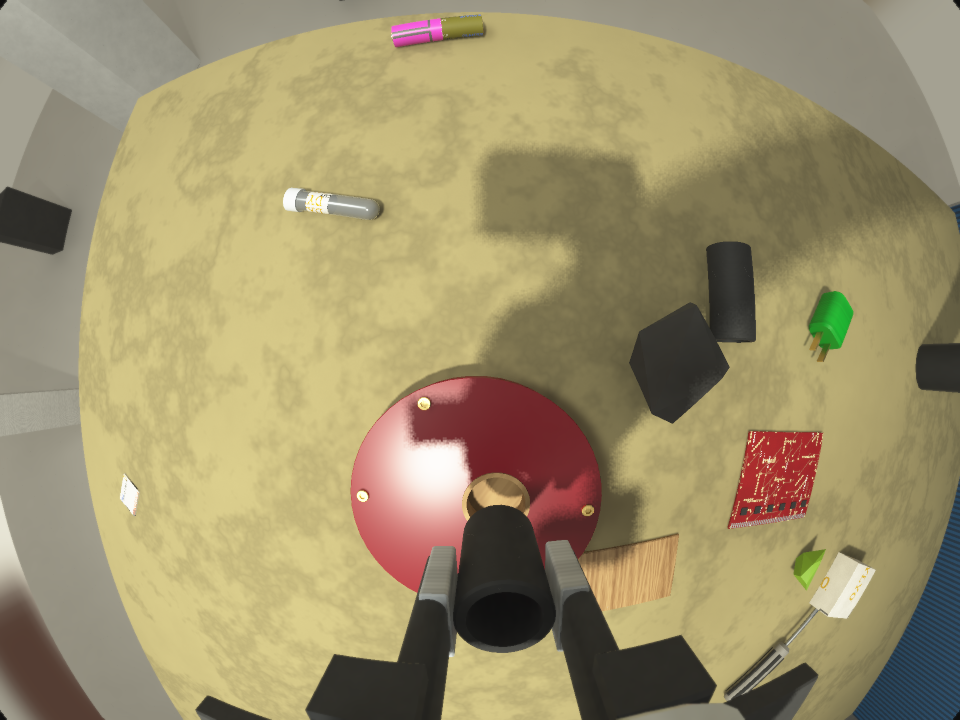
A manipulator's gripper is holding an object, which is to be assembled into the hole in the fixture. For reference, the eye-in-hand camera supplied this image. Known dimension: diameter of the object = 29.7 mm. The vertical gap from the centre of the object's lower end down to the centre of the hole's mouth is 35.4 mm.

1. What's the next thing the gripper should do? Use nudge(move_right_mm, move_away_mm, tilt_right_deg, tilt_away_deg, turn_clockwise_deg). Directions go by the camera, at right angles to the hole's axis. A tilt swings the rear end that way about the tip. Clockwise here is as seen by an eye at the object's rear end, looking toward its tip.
nudge(0.0, -0.1, 0, 0, 0)
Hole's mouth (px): (496, 505)
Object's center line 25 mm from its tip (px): (500, 566)
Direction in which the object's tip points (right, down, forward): [0.01, 0.00, 1.00]
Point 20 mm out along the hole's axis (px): (497, 521)
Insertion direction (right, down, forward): [0.01, 0.00, 1.00]
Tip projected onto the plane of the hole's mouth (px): (496, 505)
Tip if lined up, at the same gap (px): (498, 536)
